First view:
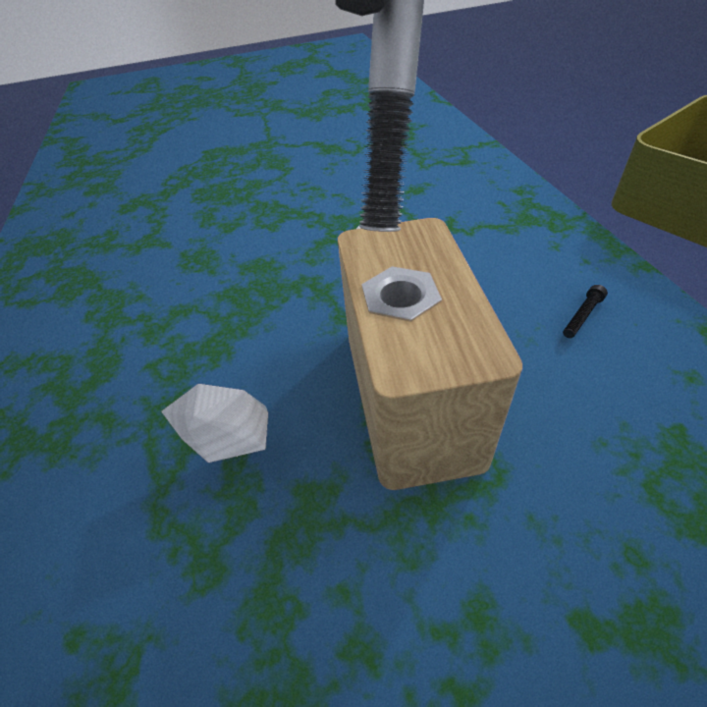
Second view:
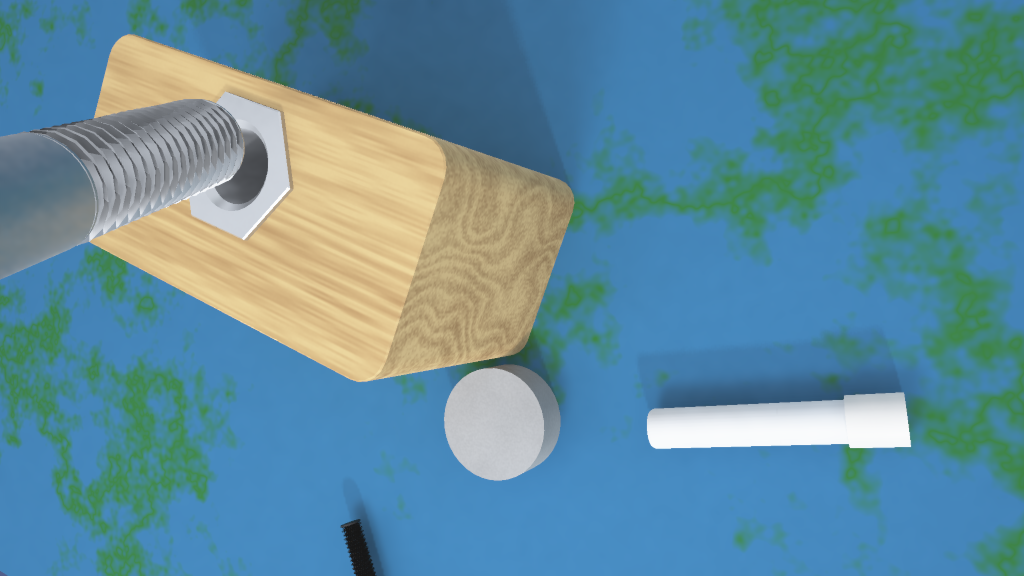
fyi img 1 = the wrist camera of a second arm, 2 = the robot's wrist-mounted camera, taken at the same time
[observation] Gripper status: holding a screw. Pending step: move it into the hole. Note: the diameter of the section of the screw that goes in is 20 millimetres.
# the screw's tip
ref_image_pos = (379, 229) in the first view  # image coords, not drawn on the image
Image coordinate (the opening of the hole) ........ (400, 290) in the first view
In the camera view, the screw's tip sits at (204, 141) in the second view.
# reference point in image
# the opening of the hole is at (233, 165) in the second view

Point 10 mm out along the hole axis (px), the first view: (400, 274)
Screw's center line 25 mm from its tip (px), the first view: (384, 171)
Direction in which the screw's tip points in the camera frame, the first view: [-0.06, 0.92, 0.39]
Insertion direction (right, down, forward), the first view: [0.08, 0.66, 0.75]
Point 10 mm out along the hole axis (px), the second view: (203, 159)
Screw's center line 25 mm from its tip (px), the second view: (144, 160)
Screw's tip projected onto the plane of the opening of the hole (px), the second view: (283, 158)
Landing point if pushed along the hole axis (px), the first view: (381, 273)
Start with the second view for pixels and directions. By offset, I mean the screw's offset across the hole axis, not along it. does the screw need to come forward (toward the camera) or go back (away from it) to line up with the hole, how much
back, 16.7 mm
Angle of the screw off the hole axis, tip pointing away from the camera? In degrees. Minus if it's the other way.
23
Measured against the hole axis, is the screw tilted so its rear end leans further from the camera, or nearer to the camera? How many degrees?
23° nearer
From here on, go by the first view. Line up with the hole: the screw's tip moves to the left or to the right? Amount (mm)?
9.7 mm right
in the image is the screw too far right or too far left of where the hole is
too far left
